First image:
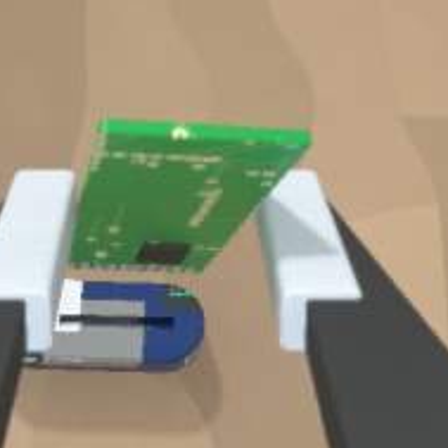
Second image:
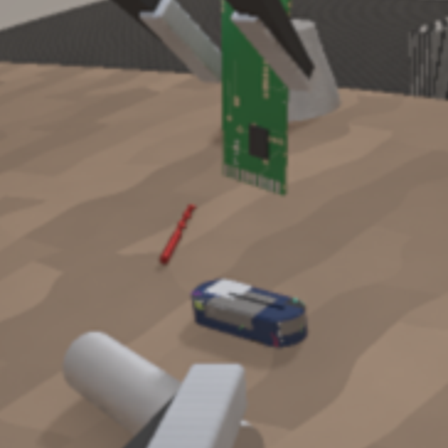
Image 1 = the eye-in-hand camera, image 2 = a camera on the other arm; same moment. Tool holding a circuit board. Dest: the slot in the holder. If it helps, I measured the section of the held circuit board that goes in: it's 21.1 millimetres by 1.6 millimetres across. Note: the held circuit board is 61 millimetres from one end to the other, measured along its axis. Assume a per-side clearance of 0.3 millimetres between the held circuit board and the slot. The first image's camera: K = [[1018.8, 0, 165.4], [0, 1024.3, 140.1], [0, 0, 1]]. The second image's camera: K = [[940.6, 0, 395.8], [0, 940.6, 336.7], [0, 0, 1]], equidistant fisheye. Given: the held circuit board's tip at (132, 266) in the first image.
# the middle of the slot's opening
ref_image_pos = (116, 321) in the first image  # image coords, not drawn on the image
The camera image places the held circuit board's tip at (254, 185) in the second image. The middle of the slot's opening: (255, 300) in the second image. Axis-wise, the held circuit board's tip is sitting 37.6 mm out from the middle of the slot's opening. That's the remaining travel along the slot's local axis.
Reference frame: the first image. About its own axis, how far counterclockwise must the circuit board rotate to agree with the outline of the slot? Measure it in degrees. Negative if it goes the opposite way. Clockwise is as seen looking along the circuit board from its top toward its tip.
-1.7

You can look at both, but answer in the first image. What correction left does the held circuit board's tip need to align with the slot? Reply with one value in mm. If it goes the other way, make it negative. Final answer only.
4.2

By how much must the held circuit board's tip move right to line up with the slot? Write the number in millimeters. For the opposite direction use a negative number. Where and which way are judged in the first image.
-4.2

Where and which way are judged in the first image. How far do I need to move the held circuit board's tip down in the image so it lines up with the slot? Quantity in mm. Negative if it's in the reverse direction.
-0.3

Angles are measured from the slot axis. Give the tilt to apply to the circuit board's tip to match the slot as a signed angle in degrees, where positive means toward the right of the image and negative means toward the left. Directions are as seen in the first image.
+8.9°

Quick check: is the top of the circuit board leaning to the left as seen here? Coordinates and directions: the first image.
No.

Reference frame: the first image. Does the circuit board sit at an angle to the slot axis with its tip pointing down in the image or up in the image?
Up

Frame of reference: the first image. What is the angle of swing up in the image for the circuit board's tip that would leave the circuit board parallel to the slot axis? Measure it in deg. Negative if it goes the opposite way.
-3.7
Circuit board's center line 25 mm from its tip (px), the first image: (155, 224)
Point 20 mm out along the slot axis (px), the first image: (111, 293)
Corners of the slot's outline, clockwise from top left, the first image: (59, 313), (174, 317), (173, 328), (58, 325)
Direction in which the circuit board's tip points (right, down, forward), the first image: [-0.15, 0.33, 0.93]
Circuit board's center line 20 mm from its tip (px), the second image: (254, 119)
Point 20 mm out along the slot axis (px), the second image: (249, 239)
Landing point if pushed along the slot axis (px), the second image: (266, 304)
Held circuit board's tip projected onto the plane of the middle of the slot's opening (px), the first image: (138, 322)
